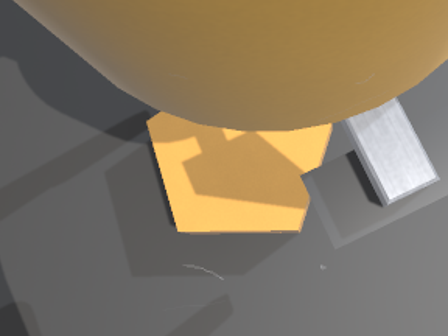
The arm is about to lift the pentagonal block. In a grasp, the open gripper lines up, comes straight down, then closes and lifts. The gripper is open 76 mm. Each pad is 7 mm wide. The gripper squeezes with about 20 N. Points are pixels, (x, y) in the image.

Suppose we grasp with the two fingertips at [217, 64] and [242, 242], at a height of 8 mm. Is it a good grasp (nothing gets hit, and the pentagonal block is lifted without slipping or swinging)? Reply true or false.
true
